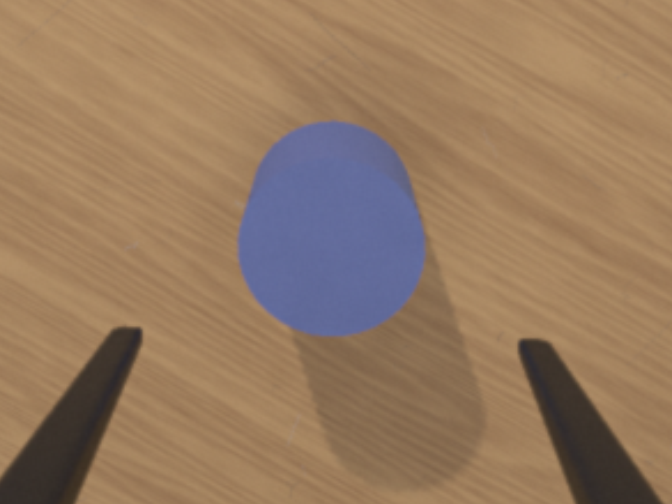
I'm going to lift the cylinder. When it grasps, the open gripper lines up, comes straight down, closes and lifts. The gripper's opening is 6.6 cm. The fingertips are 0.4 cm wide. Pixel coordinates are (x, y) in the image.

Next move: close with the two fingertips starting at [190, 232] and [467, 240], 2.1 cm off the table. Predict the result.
It's held firmly, and lifts cleanly.
